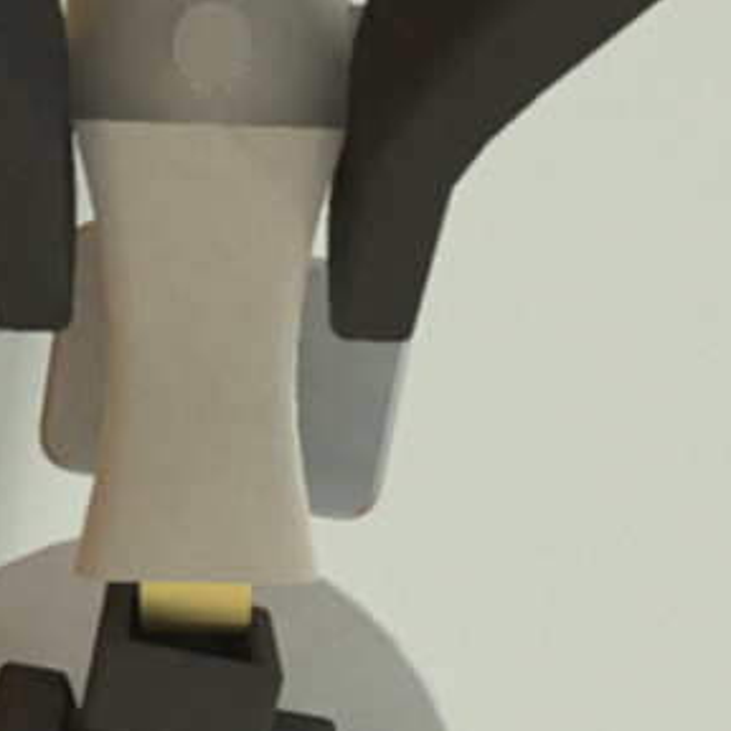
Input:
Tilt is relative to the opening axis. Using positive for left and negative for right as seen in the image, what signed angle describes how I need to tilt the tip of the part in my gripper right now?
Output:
11°
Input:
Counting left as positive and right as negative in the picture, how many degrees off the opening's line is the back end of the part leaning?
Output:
11°
